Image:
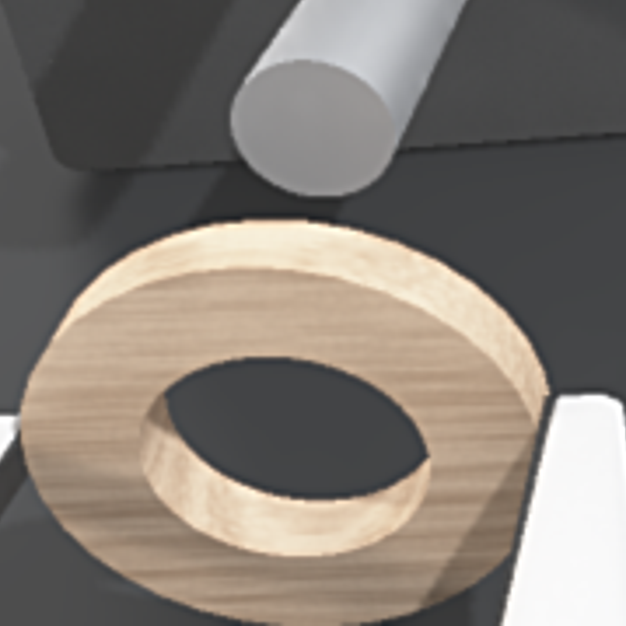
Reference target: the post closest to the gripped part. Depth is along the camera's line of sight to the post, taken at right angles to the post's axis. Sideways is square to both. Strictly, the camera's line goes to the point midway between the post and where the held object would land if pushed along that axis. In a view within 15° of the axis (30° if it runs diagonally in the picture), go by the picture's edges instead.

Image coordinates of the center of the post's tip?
(313, 129)
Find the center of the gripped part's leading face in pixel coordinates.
(305, 407)
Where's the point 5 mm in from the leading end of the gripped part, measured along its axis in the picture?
(287, 456)
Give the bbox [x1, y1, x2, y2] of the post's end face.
[231, 60, 394, 196]
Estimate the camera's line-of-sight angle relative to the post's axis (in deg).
42.5
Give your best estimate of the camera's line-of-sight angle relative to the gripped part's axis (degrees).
53.5
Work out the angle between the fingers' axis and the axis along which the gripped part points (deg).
6.6
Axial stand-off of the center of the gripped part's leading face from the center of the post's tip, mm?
29.4 mm
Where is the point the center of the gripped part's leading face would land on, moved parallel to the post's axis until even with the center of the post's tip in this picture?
(400, 193)
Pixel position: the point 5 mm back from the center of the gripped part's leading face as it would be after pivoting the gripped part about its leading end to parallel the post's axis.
(284, 453)
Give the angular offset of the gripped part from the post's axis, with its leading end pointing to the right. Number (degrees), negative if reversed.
-3.3
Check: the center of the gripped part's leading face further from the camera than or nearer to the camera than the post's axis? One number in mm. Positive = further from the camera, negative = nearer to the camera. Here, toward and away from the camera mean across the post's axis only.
3.4
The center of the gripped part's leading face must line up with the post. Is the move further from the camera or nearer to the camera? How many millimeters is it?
3.4 mm nearer
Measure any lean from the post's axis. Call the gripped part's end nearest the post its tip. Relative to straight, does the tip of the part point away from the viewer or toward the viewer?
toward
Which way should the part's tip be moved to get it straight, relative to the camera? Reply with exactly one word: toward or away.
away
